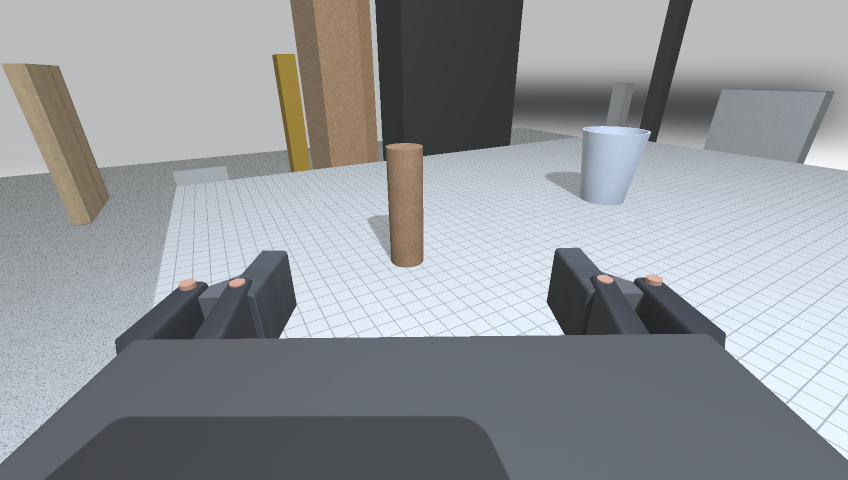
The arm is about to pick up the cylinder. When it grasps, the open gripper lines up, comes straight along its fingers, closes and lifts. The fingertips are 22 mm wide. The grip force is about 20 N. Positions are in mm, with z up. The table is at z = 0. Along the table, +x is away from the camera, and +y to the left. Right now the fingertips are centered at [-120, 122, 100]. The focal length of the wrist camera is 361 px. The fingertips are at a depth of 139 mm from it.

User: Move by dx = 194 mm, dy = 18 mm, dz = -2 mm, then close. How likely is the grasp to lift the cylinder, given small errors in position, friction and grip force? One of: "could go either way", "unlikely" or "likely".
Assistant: unlikely

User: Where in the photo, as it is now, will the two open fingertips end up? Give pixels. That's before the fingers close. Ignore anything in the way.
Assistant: [346, 165] and [459, 164]

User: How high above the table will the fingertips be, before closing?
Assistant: 98 mm

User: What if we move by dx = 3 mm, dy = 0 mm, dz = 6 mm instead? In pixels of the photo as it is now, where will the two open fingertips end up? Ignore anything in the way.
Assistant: [292, 261] and [550, 259]

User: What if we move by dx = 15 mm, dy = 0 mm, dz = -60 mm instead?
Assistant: [322, 369] and [523, 367]
